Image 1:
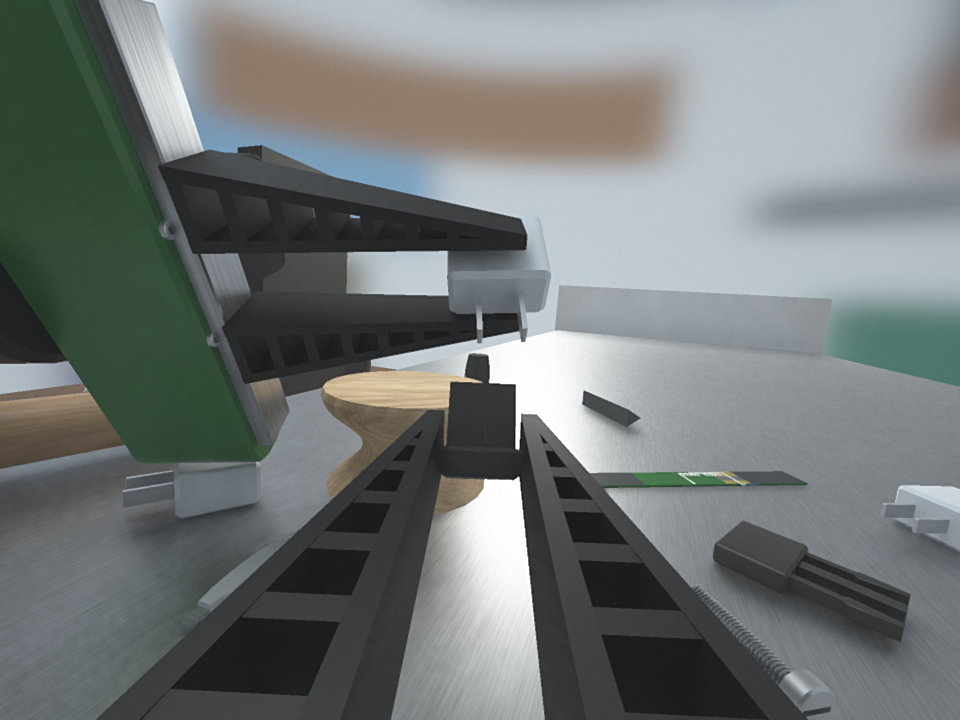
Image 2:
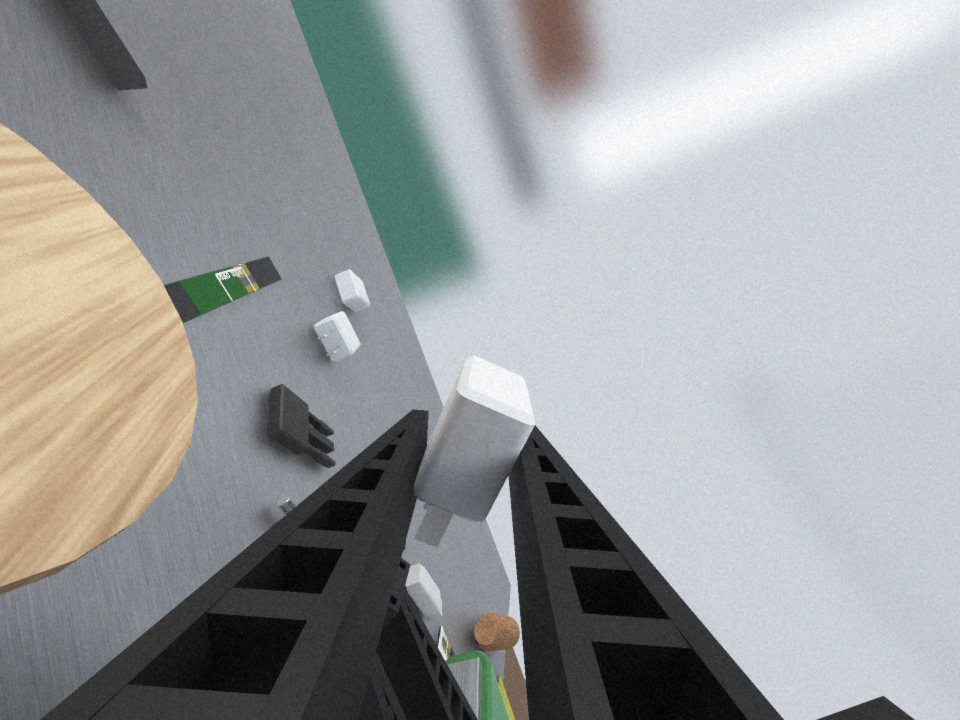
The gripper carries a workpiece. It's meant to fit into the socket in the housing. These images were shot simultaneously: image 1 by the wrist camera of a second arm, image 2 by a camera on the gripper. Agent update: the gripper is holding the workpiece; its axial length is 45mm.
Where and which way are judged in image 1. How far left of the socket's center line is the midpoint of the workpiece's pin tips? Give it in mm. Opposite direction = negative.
-4.8

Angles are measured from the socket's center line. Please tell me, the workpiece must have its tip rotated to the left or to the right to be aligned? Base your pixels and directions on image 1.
To the left.

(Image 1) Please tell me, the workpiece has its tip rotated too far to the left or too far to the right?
Too far to the right.

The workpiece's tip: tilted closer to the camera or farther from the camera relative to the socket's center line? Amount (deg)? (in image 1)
16 degrees closer

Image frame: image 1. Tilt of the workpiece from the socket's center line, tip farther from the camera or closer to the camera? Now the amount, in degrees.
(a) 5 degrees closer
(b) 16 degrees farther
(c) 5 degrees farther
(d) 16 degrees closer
d

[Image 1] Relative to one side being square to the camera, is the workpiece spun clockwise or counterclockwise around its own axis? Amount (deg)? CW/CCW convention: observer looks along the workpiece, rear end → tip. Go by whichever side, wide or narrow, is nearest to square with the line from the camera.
6 degrees counterclockwise
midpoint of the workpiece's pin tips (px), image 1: (502, 336)
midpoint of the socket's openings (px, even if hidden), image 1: (483, 387)
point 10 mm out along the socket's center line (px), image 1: (484, 352)
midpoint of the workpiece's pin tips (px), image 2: (429, 526)
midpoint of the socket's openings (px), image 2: (390, 576)
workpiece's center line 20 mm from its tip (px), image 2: (458, 465)
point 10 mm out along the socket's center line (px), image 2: (414, 550)
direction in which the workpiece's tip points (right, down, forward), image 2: [-0.41, 0.88, 0.24]
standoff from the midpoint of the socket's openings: 15.0 mm
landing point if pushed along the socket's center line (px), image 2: (394, 564)
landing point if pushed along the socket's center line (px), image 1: (500, 387)

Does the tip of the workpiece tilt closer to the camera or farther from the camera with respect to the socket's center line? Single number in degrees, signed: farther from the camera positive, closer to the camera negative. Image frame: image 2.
+9

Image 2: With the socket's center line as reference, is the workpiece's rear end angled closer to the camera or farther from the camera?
closer

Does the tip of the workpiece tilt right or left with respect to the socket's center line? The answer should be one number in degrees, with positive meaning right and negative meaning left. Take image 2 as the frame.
+14

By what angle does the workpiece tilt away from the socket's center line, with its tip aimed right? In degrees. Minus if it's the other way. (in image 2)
+14
